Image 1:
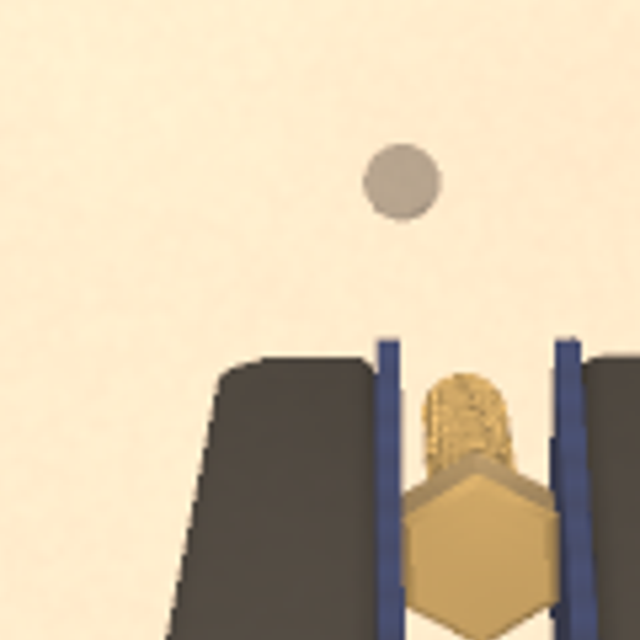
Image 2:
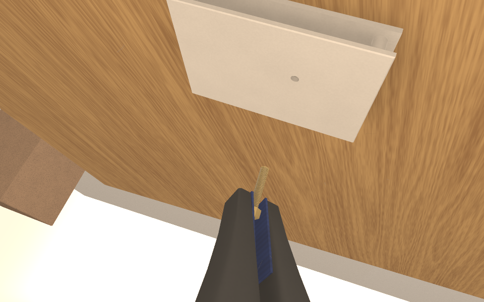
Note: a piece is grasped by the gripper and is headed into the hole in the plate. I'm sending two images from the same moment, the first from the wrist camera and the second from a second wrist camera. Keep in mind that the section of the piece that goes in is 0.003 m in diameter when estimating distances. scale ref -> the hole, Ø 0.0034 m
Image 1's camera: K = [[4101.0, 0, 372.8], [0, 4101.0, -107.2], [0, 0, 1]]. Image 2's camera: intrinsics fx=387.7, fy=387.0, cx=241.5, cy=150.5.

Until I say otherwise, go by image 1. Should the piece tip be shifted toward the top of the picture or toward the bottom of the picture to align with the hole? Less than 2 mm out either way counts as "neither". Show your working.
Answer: Tip at x=464, y=413, hole at x=402, y=182
Gap along the axis ≈ 39.5 mm
Pushed straight in, it lands at x=387, y=243
Its miss has a component of 60.8 px toward the bottom of the picture
Scale that way ≈ 22.65 px/mm
Offset = 60.8 / 22.65 = 2.7 mm
Answer: Up
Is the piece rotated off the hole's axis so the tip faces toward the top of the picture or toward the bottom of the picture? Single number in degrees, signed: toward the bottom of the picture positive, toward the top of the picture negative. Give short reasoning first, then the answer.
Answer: Tip at x=464, y=413
10 mm back along its center line: x=472, y=492
If it were straight, that would be at x=491, y=472
The difference has a component of 19.8 px toward the bottom of the picture
At about 31.05 px/mm, that's 19.8 / 31.05 = 0.6 mm
Its tail end leans asin(0.6 / 10) = 3° that way, so its tip points toward the top of the picture
Answer: -3
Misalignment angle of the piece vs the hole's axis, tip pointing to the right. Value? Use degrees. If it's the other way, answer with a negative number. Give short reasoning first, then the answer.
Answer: Tip at x=464, y=413
10 mm back along its center line: x=472, y=492
If it were straight, that would be at x=491, y=472
The difference has a component of 18.5 px to the left
At about 31.29 px/mm, that's 18.5 / 31.29 = 0.6 mm
Its tail end leans asin(0.6 / 10) = 3° that way, so its tip points to the right
Answer: 3
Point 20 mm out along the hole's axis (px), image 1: x=438, y=250
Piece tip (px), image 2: x=265, y=167
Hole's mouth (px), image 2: x=294, y=78
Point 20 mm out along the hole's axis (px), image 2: x=277, y=121
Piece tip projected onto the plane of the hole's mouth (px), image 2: x=300, y=77
